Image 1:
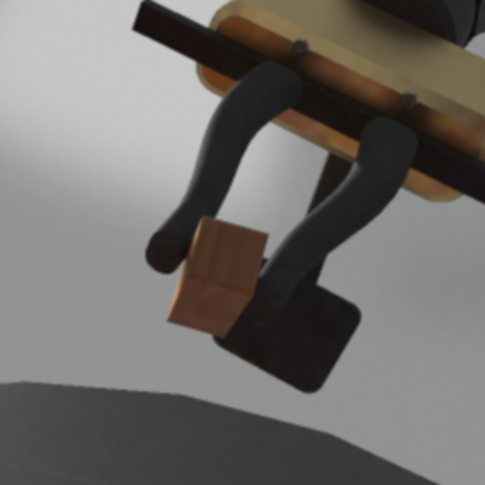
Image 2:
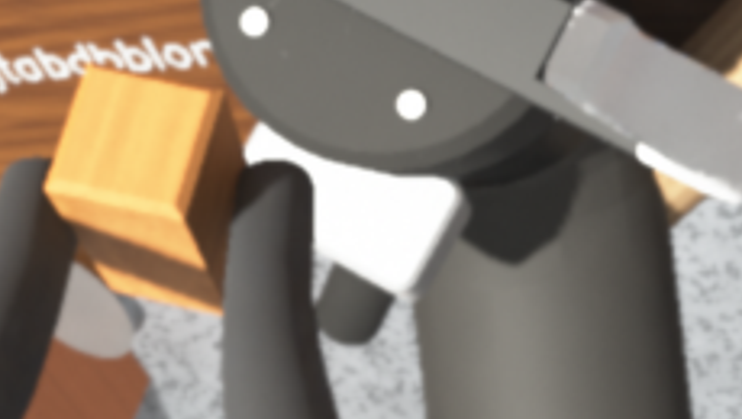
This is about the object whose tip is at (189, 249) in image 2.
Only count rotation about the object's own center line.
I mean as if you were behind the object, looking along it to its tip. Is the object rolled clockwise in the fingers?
Yes
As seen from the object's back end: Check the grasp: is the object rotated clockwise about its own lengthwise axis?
Yes
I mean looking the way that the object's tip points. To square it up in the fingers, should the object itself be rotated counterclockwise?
Yes
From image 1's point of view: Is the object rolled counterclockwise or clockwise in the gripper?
Counterclockwise
